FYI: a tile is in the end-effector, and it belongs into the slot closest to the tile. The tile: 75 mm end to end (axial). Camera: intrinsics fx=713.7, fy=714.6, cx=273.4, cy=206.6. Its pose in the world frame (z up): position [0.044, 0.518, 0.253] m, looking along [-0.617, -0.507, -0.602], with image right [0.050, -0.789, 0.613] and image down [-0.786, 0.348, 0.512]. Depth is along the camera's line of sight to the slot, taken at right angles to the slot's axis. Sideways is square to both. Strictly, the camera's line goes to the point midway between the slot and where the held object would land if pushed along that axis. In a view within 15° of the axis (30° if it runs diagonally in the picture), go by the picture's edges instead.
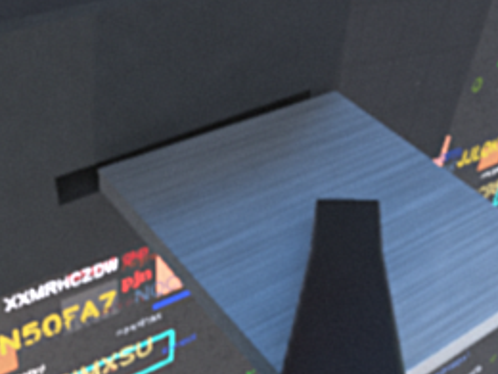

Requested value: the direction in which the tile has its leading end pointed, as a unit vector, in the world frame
[0.06, 0.00, -1.00]
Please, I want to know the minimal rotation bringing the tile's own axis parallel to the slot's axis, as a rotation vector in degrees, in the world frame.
[0, 4, 0]
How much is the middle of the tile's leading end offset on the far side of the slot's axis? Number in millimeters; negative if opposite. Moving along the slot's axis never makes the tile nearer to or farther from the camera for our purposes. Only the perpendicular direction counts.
4.9
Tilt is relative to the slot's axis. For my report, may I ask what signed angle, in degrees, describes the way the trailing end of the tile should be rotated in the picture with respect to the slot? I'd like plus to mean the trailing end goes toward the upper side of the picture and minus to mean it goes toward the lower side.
+2°
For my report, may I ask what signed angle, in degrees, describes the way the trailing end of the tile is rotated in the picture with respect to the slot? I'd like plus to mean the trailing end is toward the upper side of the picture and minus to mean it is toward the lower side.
-2°
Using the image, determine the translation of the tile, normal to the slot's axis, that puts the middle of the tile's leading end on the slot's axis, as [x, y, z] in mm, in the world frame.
[-0.3, 7.8, 0.0]
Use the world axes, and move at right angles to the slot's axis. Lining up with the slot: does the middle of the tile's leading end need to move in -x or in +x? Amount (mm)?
-x, 0.3 mm
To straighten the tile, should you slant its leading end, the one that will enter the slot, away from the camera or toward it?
away
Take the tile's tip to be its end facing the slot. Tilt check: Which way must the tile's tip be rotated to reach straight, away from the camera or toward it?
The tip must be rotated 3° away from the camera.
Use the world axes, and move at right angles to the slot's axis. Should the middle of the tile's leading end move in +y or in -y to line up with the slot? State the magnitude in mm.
+y, 7.8 mm
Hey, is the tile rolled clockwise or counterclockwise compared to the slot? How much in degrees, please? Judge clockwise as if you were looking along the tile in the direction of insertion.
clockwise, 1°
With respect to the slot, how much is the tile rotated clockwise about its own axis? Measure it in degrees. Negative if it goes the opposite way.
1
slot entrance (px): [196, 142]
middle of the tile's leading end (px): [228, 135]
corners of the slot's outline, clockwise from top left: [54, 177], [310, 88], [308, 114], [59, 206]
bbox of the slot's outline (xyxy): [54, 88, 310, 206]
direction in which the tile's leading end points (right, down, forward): [-0.61, -0.56, 0.56]
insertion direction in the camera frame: [-0.61, -0.51, 0.60]
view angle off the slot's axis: 45°
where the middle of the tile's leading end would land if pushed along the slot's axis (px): [223, 131]
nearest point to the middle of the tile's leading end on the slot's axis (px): [201, 146]
